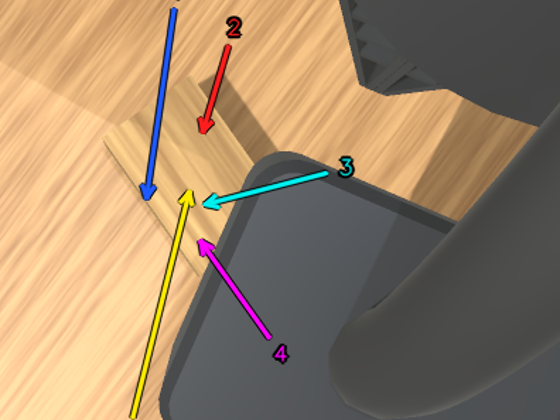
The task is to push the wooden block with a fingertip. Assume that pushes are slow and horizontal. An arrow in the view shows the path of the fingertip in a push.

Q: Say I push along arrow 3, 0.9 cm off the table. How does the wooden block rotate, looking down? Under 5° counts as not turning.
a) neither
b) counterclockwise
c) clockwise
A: c
